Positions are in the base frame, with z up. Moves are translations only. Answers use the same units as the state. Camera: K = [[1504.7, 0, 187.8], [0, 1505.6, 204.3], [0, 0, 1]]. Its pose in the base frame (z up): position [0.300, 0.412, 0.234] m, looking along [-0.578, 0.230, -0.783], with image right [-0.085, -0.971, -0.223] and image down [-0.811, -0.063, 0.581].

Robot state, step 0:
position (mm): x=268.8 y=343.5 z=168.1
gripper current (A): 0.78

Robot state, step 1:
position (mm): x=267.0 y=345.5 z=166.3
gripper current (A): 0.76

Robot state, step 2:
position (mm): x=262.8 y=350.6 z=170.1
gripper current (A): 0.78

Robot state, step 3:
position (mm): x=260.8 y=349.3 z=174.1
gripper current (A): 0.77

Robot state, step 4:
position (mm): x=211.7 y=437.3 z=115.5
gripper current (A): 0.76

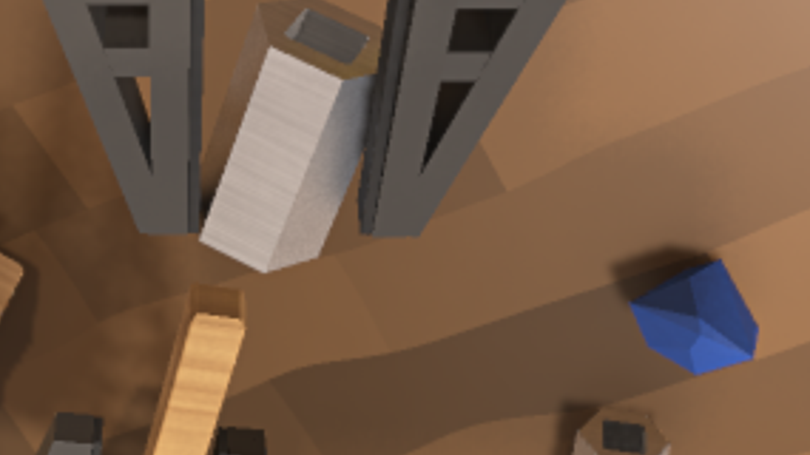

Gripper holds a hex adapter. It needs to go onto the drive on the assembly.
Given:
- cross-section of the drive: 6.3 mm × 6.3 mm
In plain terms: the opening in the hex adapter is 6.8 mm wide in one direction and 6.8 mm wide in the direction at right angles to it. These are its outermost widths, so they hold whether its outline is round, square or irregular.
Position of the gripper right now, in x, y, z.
x=211.7 y=437.3 z=115.5
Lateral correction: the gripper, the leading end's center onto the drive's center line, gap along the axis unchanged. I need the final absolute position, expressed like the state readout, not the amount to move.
x=212.3 y=438.5 z=108.4
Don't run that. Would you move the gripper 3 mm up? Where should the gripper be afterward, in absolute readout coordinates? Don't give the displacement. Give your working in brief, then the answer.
Now at x=211.7 y=437.3 z=115.5
Move by x=0.0 y=0.0 z=3.0
x: 211.7 + 0.0 = 211.7
y: 437.3 + 0.0 = 437.3
z: 115.5 + 3.0 = 118.5
Final answer: x=211.7 y=437.3 z=118.5
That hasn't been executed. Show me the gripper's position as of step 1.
x=267.0 y=345.5 z=166.3
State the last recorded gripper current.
0.76 A
